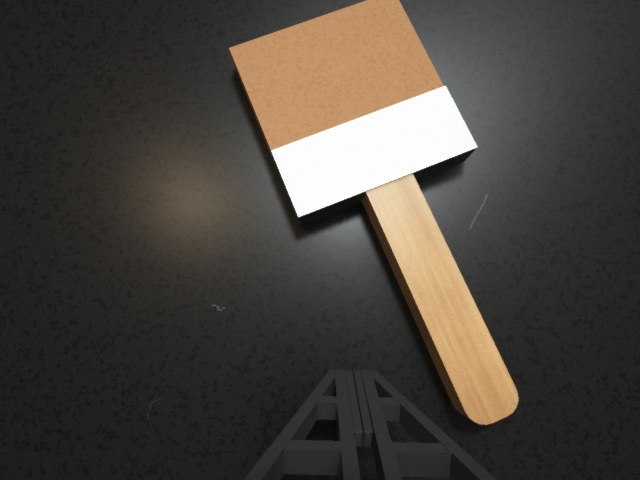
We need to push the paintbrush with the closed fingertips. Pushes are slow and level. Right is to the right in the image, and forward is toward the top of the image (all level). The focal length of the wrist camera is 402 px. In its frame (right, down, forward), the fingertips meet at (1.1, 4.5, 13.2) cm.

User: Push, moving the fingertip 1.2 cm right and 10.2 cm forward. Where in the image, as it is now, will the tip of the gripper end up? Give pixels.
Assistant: (379, 95)

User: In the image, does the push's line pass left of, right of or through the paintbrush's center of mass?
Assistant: Through it

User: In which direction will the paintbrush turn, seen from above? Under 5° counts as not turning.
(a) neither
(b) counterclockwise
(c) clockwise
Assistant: a
